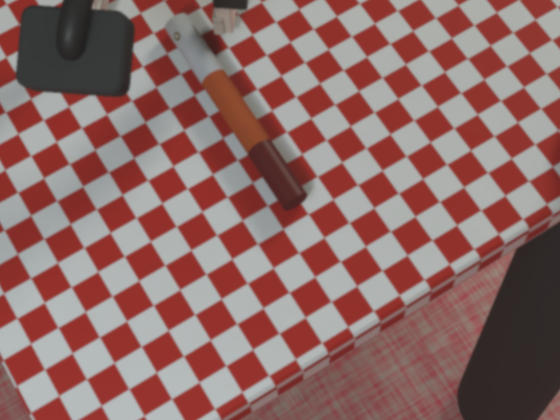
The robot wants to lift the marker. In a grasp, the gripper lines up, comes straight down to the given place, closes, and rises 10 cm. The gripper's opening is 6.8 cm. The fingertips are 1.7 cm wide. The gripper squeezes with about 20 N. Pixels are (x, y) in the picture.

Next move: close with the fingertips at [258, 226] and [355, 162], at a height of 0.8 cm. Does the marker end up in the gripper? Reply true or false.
true
